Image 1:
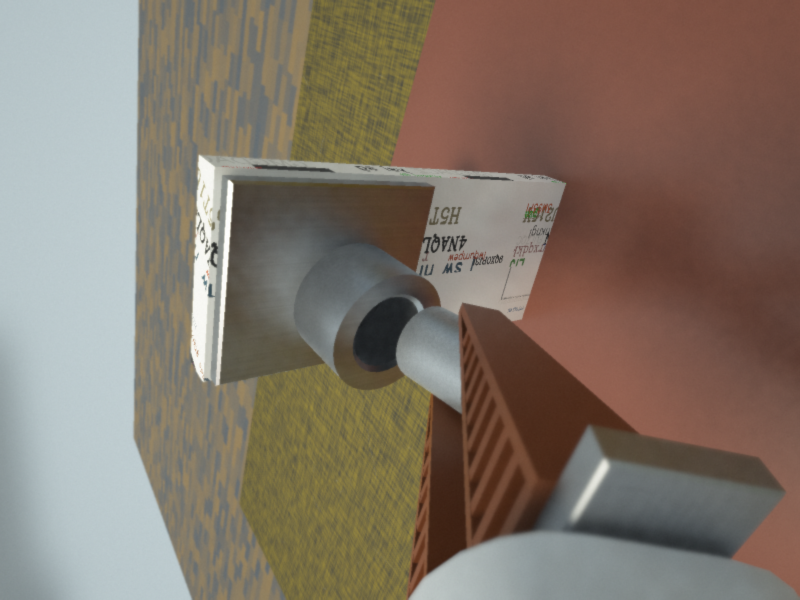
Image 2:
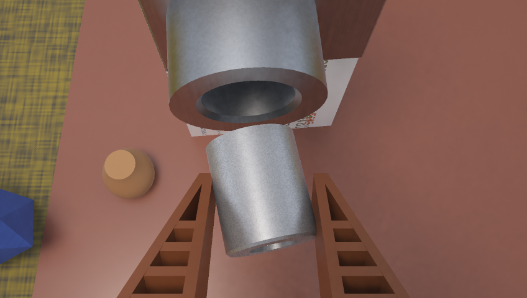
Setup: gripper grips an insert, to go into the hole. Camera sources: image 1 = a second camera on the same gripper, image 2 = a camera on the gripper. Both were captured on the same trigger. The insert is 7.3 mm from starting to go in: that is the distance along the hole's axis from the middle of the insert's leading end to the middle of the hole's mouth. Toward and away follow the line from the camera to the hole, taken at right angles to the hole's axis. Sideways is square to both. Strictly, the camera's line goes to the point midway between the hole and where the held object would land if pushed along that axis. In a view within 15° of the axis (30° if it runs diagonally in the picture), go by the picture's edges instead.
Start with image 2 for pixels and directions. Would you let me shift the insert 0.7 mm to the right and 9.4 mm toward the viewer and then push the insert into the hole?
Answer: Not yet. Swing the insert's back end 7.3° to the left, pivoting on its leading end. Then make that move, and push it straight in.
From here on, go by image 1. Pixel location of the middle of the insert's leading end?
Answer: (427, 342)
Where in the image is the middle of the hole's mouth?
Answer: (390, 334)
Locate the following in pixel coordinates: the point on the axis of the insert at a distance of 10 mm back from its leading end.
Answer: (448, 355)
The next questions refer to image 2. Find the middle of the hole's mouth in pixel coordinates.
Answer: (249, 103)
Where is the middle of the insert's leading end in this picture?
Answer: (249, 141)
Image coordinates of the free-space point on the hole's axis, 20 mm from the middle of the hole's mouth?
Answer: (255, 177)
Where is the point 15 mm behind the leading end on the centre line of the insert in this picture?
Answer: (261, 193)
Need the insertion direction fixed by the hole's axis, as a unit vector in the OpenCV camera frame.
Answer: [-0.09, -0.95, 0.30]
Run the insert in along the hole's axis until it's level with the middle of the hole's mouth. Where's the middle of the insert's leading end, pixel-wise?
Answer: (247, 117)
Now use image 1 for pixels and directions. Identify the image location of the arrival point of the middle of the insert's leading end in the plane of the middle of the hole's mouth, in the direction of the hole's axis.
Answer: (413, 331)
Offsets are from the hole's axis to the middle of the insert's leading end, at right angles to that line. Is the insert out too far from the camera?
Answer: Yes
